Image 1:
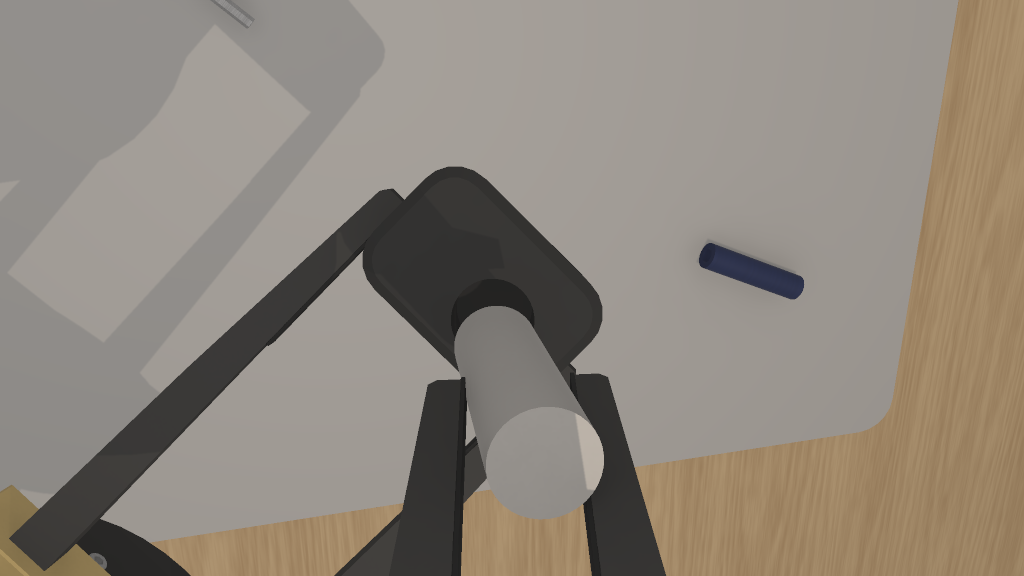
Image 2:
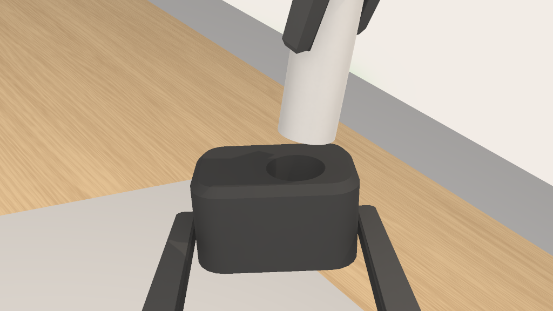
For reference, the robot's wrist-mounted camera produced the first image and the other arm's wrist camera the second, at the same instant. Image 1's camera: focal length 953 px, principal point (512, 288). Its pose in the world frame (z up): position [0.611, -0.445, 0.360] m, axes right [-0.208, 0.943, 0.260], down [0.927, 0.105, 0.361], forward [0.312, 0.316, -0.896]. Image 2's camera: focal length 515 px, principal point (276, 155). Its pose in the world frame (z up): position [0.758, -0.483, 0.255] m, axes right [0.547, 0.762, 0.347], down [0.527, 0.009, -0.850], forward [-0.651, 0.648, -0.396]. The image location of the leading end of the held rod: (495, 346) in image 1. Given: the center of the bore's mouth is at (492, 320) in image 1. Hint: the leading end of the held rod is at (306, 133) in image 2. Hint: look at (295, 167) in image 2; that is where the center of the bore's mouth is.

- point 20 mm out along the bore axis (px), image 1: (490, 335)
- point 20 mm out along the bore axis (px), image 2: (294, 95)
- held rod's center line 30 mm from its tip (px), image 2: (328, 13)
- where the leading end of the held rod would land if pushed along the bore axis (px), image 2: (306, 169)
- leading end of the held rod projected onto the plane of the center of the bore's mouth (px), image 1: (496, 337)
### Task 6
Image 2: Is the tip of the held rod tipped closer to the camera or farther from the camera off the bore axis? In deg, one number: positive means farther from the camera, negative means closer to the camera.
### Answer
-1
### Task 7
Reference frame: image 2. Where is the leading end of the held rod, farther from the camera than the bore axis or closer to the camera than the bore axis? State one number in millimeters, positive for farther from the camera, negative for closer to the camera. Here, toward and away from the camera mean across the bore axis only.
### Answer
-1.6
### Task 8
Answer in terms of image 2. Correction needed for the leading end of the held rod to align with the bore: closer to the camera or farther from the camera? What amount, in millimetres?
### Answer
farther, 1.6 mm
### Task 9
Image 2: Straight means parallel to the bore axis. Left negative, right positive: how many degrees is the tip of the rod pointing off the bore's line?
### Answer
-10°
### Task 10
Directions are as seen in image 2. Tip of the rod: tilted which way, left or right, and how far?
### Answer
10° to the left
